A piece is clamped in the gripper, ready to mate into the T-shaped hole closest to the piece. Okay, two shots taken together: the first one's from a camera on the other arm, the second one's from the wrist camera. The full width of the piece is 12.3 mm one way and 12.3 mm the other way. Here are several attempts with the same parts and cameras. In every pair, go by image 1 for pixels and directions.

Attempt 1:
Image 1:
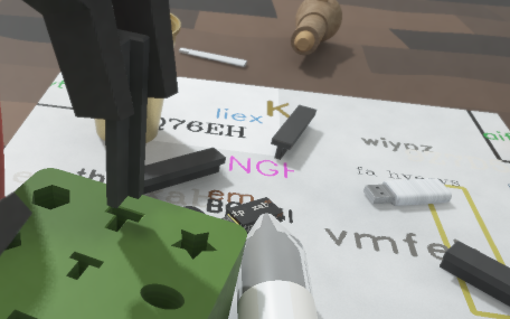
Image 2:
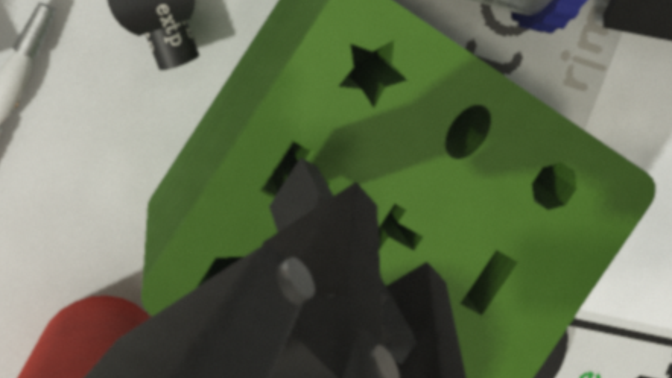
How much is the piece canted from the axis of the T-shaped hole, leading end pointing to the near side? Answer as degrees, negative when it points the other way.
0
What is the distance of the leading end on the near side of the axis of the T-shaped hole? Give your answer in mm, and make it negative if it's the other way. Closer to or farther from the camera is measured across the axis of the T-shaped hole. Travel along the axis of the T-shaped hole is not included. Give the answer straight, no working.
-0.2
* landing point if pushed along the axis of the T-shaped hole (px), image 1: [120, 218]

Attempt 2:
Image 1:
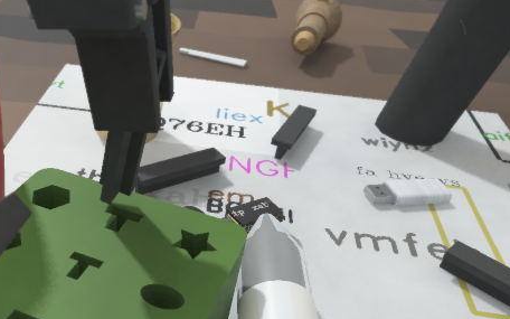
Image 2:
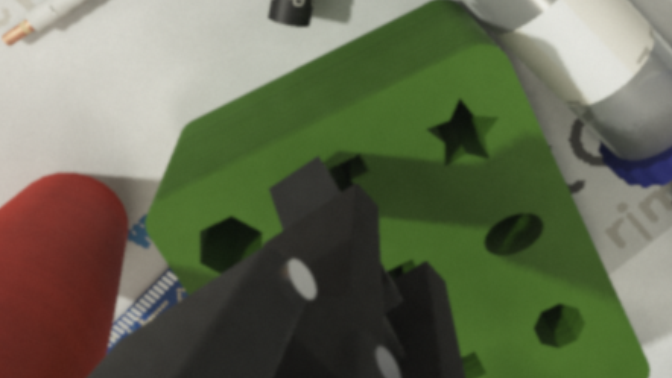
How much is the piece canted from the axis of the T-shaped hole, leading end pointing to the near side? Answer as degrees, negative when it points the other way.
-6
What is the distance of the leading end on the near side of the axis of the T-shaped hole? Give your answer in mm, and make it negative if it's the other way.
-8.2
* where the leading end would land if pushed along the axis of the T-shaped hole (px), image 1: [111, 205]

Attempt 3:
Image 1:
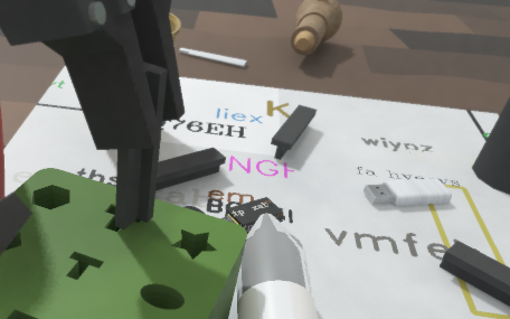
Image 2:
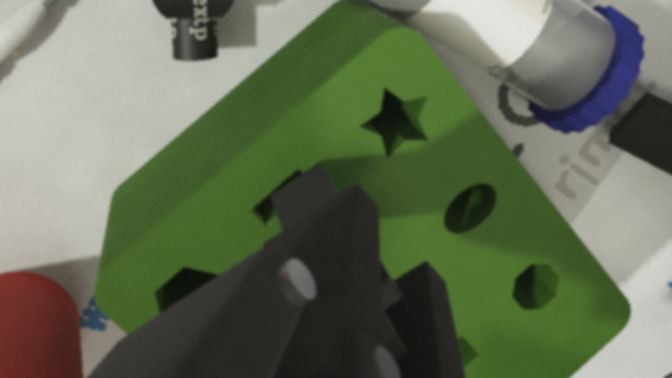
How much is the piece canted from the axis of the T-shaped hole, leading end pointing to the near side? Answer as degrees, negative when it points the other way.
1
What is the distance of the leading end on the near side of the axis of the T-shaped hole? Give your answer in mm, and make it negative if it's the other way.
1.7
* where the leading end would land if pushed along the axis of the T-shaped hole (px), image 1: [129, 222]

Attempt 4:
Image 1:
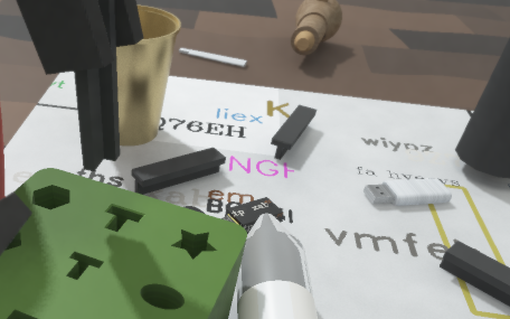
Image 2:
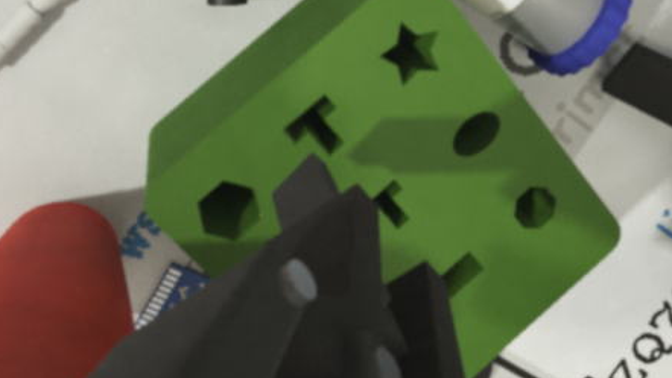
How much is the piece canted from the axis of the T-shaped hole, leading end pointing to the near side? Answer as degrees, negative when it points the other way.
1
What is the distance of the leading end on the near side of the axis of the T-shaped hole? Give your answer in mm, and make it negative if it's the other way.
-3.8
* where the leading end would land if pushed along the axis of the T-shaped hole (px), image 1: [98, 212]
